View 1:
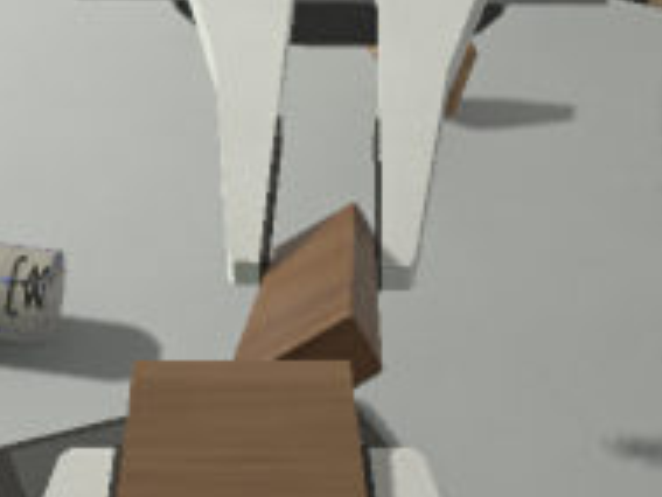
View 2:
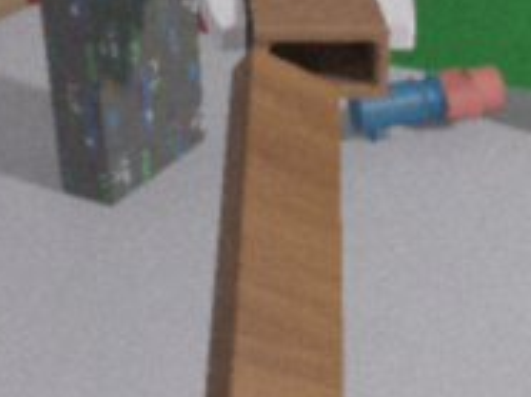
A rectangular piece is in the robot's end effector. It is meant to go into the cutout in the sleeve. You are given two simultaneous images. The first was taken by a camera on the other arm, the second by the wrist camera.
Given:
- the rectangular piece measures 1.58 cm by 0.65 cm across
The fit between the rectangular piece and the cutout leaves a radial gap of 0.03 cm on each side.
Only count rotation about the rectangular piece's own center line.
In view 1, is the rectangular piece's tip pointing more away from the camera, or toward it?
toward
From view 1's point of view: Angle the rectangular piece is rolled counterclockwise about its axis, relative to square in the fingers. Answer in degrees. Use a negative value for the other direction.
31.6
